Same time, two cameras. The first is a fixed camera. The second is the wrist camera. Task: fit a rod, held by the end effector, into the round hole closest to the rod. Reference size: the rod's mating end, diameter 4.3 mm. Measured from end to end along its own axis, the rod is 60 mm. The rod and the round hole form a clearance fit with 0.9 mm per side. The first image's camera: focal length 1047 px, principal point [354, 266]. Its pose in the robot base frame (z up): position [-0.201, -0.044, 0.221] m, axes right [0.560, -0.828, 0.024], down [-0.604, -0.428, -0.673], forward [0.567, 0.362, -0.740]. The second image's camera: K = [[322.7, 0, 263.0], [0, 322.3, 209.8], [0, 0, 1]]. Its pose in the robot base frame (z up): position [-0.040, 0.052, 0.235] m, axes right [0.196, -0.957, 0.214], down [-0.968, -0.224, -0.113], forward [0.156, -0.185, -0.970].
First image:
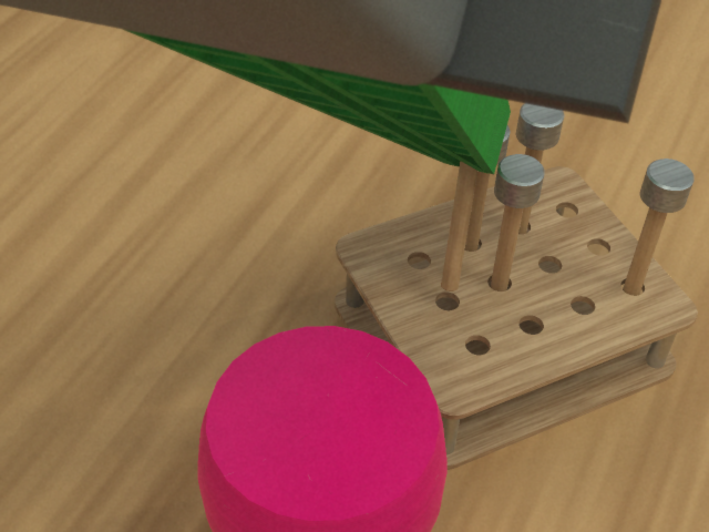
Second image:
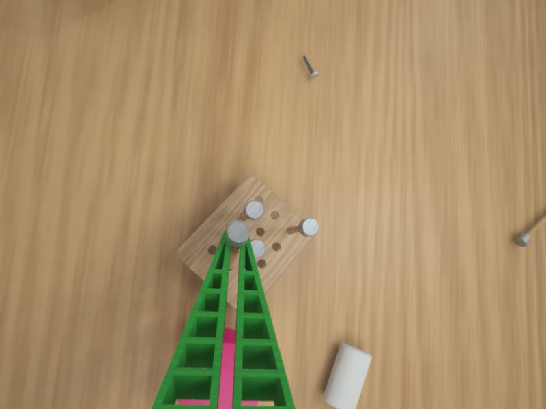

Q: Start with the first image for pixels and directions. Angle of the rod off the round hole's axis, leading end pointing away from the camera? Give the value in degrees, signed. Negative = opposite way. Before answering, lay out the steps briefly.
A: If it were straight, the rod would be seen about 42° from end-on
It's seen about 60° from end-on
Its rear end leans 60 - 42 = 18° further from the camera, so its leading end points nearer to the camera
Final answer: -18
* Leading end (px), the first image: [449, 287]
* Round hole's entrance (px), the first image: [447, 301]
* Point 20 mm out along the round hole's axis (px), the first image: [455, 245]
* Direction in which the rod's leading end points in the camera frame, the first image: [-0.09, 0.87, 0.49]
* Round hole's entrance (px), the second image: [229, 265]
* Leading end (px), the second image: [230, 266]
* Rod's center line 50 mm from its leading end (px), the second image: [236, 239]
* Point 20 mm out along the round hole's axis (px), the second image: [233, 267]
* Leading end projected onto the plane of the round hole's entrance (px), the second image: [229, 265]
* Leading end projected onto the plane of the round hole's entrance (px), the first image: [447, 301]
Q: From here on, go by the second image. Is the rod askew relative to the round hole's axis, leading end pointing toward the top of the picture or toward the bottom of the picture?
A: Down
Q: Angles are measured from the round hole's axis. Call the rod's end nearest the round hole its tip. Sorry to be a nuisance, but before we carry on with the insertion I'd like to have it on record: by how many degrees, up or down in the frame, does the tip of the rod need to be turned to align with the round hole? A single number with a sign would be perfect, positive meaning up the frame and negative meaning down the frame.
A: +18°
